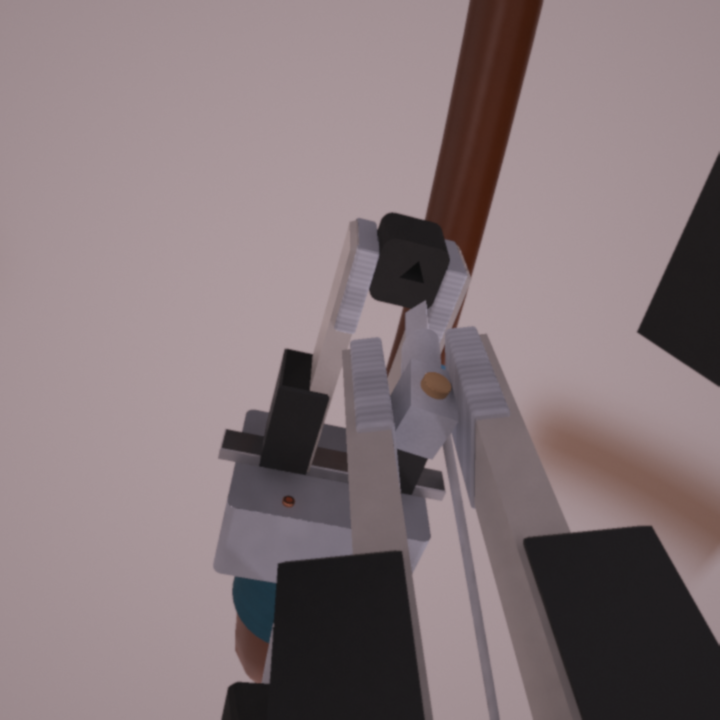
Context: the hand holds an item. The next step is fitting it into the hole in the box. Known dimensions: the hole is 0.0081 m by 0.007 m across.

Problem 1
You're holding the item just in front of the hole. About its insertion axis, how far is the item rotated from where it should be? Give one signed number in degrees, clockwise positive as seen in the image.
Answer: +5.2°

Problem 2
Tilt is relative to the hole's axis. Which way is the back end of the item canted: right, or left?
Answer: It's canted left.

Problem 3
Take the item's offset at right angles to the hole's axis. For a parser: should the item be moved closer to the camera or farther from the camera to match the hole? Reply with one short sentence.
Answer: It should be moved farther from the camera.
